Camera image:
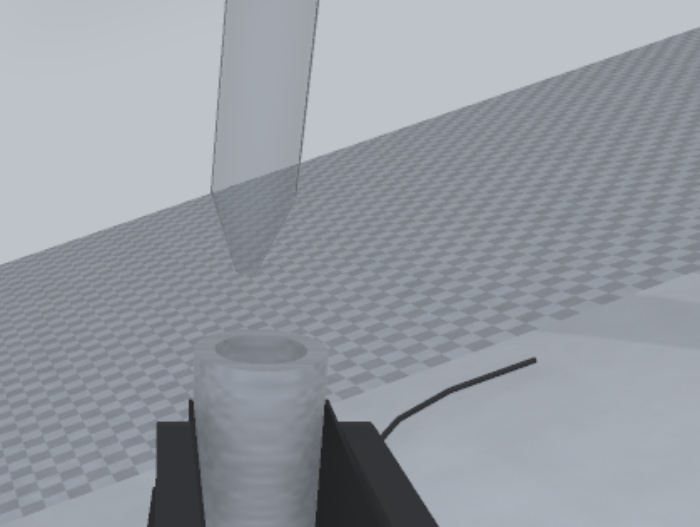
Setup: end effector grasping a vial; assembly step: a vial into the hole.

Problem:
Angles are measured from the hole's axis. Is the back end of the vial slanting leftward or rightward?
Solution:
It slants rightward.
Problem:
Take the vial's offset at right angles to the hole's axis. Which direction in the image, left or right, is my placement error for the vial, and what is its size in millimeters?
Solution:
Left, 2 mm
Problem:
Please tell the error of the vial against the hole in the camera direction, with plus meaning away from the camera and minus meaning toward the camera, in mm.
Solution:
-3 mm
